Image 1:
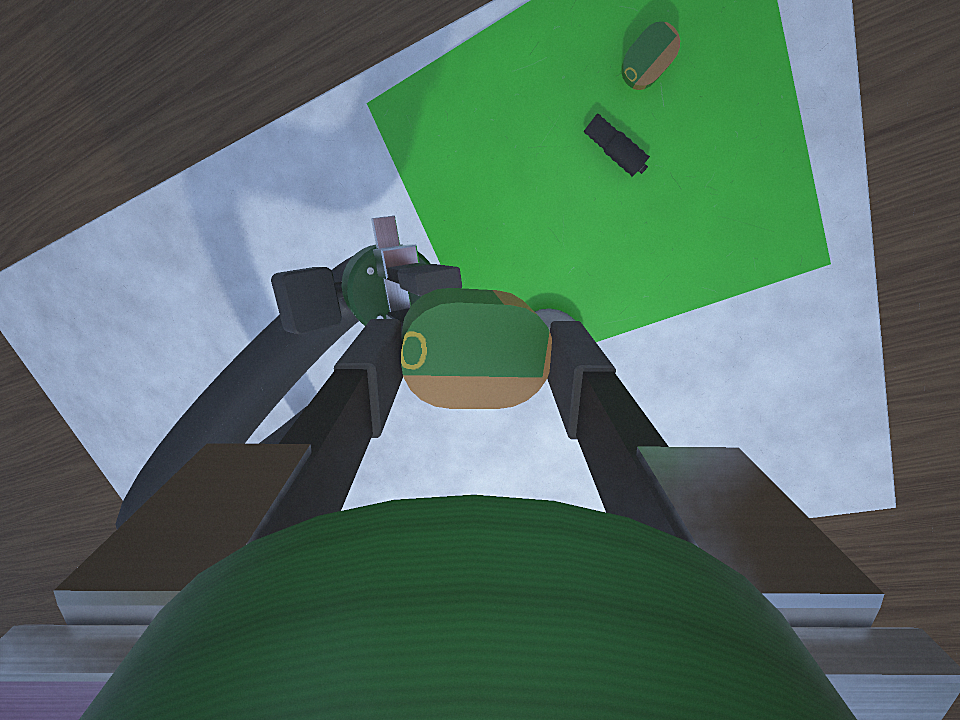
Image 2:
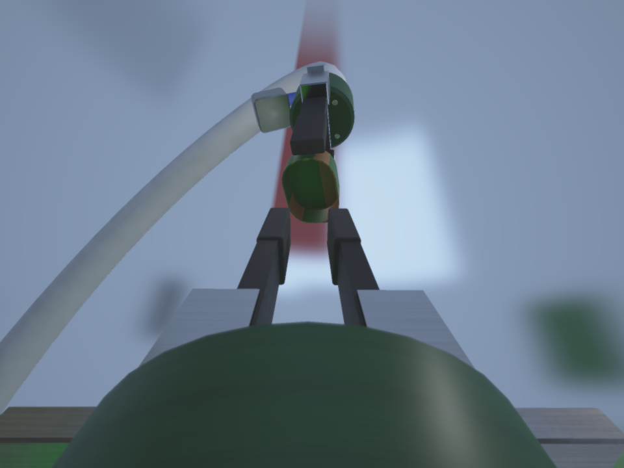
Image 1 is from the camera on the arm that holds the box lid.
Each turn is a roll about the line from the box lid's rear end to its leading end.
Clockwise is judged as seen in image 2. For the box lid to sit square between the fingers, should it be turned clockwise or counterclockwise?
clockwise
